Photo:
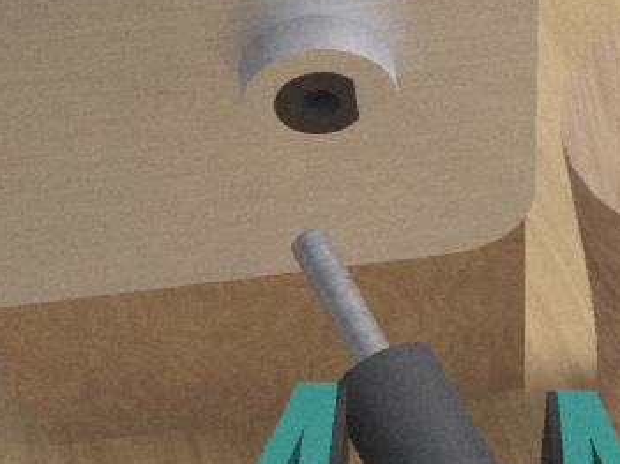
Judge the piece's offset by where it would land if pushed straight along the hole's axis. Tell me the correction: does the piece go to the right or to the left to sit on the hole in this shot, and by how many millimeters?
To the right, 2.5 millimeters
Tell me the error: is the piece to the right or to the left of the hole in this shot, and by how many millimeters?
To the left, 2.5 millimeters
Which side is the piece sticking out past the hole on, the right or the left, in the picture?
left
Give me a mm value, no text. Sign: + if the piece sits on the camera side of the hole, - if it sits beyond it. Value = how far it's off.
5.3
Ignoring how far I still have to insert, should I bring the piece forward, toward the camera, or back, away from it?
I should bring it back.
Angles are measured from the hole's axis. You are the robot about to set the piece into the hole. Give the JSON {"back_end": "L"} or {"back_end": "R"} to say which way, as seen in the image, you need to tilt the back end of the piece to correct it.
{"back_end": "L"}
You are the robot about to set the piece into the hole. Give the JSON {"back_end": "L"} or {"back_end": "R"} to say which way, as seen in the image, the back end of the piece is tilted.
{"back_end": "R"}
